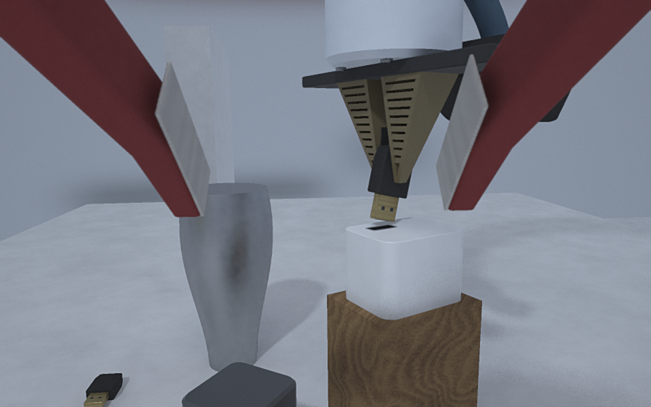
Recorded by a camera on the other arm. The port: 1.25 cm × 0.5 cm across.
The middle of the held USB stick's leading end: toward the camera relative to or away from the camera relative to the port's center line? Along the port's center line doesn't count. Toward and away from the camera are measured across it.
Away
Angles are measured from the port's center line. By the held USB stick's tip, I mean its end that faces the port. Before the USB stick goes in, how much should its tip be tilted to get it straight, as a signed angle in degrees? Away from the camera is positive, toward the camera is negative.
+9°
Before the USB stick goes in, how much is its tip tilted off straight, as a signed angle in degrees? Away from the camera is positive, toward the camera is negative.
-9°
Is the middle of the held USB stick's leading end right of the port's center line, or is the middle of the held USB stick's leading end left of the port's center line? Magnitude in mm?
0 mm
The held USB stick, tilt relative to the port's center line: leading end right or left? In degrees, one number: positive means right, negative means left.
-10
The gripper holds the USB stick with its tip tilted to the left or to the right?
The tip is tilted to the left.
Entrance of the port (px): (381, 227)
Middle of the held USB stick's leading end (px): (382, 220)
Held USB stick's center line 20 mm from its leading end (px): (390, 178)
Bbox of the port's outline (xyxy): [367, 224, 395, 230]
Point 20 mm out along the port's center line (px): (381, 185)
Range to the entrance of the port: 22.0 cm
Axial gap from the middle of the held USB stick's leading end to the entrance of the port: 3 mm
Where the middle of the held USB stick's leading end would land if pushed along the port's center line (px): (382, 225)
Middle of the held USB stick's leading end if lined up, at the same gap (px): (381, 222)
